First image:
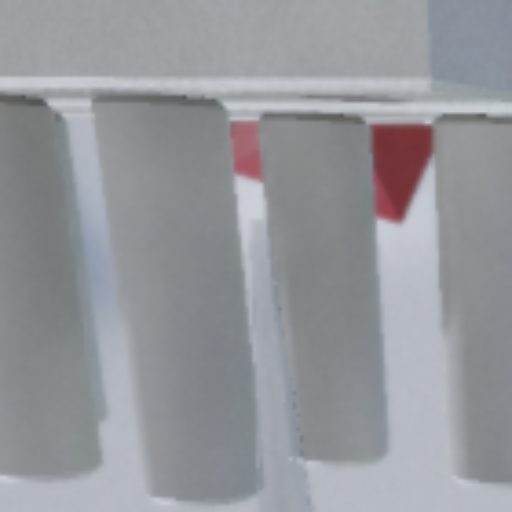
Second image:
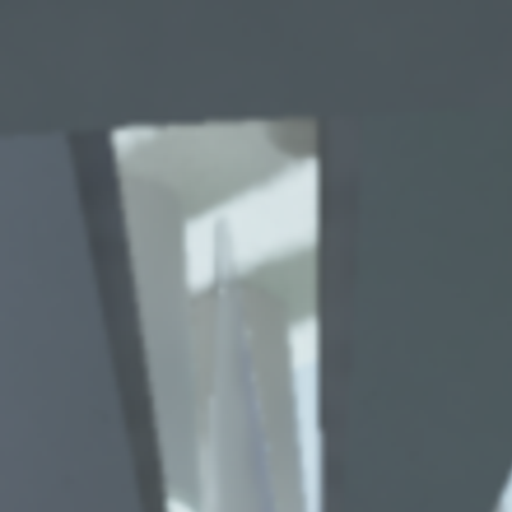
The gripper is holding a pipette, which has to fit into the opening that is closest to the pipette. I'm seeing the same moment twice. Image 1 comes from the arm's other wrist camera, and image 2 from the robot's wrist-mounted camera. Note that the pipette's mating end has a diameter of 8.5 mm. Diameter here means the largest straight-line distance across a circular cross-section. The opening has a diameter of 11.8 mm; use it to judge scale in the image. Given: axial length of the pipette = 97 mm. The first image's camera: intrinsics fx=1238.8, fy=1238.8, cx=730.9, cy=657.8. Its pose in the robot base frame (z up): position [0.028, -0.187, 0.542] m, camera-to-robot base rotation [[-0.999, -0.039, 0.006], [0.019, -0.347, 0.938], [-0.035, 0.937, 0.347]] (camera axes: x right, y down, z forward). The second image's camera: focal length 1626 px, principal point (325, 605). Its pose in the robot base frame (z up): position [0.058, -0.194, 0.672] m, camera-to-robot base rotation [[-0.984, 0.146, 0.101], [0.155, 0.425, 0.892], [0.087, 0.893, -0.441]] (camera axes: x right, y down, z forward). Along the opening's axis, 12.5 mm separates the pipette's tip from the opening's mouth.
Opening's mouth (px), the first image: (357, 99)
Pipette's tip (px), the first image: (258, 219)
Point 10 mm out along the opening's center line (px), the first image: (364, 199)
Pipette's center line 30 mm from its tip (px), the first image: (283, 488)
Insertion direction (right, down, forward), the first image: [0.03, -0.94, -0.35]
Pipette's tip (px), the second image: (222, 220)
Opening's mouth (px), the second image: (311, 124)
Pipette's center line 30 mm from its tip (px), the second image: (238, 436)
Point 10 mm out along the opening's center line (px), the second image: (318, 189)
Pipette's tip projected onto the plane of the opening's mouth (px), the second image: (216, 139)
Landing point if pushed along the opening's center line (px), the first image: (247, 94)
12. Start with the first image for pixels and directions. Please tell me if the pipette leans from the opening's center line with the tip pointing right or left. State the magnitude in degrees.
0°
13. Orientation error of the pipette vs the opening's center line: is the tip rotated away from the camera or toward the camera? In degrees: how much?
0°
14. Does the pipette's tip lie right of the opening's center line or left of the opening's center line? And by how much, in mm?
Left, 11.2 mm
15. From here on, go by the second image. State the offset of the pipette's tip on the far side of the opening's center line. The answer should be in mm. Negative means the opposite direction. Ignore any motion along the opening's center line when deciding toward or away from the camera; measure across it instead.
1.1
